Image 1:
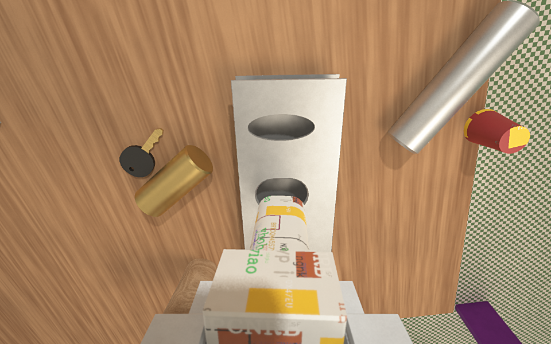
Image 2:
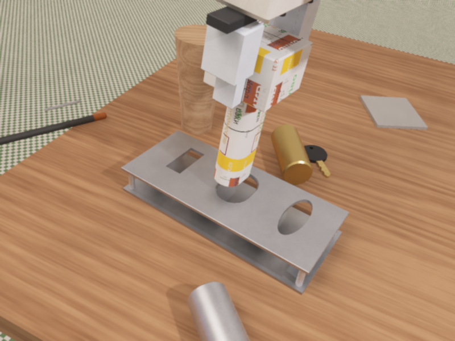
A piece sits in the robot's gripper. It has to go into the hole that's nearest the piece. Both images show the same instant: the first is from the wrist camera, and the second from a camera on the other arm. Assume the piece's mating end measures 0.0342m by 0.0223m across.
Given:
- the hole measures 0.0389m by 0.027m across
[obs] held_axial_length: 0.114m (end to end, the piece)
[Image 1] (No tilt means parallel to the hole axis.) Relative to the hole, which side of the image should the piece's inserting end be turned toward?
Left
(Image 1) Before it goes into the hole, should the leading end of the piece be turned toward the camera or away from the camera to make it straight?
toward
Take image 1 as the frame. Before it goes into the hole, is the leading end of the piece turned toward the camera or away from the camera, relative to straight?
away
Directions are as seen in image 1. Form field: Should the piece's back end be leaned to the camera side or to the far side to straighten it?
The back end should be leaned 3.9° to the far side.
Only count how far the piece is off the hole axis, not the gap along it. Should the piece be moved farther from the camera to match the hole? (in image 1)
No
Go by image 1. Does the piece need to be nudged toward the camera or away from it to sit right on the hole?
Toward it
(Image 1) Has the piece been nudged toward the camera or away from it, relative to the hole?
Away from it
